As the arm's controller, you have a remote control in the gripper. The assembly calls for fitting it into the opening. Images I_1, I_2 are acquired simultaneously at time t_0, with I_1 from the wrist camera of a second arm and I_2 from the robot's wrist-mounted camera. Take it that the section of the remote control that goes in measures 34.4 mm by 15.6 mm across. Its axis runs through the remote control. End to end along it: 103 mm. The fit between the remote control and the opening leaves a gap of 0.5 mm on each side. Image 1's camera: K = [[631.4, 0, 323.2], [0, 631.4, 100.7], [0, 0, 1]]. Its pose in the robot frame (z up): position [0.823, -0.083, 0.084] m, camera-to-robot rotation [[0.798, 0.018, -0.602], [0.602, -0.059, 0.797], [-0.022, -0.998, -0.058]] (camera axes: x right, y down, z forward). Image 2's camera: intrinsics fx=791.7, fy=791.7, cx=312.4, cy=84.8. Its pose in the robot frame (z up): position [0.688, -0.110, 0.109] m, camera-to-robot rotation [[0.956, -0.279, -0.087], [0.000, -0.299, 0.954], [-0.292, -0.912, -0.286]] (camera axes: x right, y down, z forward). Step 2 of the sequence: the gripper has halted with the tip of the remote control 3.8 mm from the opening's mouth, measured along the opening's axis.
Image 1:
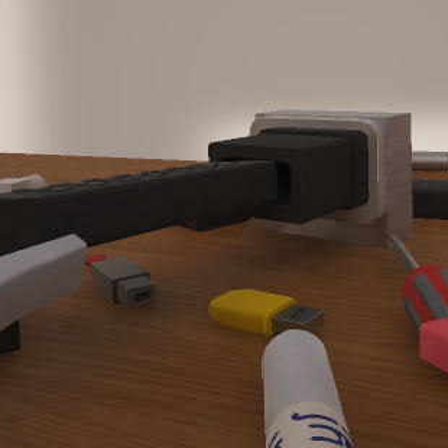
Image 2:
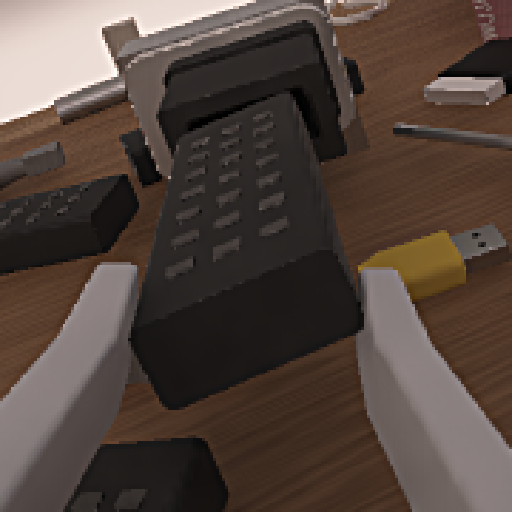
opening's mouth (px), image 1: (253, 181)
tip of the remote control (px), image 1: (242, 180)
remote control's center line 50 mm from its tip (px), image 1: (148, 199)
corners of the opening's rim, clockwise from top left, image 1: (219, 158), (288, 164), (289, 206), (220, 197)
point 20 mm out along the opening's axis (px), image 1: (219, 190)
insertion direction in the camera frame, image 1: [0.54, -0.06, 0.84]
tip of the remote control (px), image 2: (244, 138)
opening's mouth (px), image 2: (253, 133)
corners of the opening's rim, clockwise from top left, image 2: (184, 126), (304, 88), (321, 141), (204, 177)
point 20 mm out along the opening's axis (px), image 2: (253, 159)
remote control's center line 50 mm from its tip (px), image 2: (245, 204)
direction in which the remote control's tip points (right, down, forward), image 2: [-0.09, -0.22, 0.97]
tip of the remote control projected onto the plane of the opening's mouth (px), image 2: (244, 133)
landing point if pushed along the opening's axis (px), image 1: (248, 179)
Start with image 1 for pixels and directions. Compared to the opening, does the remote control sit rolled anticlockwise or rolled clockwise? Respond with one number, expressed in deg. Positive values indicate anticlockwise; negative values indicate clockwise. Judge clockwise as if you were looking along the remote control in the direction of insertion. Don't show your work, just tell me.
5
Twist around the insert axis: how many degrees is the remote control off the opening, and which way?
5°, counterclockwise
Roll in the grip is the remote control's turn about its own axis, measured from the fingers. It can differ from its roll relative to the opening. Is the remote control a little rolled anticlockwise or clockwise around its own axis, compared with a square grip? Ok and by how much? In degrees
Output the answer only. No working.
anticlockwise, 26°
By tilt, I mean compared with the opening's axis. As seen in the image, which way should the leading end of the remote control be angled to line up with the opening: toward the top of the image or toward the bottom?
top
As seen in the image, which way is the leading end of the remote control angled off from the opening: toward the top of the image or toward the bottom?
bottom
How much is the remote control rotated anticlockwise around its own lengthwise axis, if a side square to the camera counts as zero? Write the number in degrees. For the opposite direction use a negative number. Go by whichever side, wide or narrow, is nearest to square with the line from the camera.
-8
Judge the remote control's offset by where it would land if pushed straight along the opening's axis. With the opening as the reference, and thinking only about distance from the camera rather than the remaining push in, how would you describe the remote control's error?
Further from the camera than the target
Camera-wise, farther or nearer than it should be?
Farther
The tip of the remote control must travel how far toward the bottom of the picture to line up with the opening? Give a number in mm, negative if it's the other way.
1.5
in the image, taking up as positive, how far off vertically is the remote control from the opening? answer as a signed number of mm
+1.5 mm
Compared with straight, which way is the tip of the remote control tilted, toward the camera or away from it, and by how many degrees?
Away from the camera, 3°
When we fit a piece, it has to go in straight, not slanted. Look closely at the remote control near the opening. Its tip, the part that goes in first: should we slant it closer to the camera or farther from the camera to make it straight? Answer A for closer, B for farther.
A
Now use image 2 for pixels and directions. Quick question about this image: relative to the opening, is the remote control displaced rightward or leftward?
It's displaced leftward.
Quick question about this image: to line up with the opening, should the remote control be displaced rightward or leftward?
It should be displaced rightward.
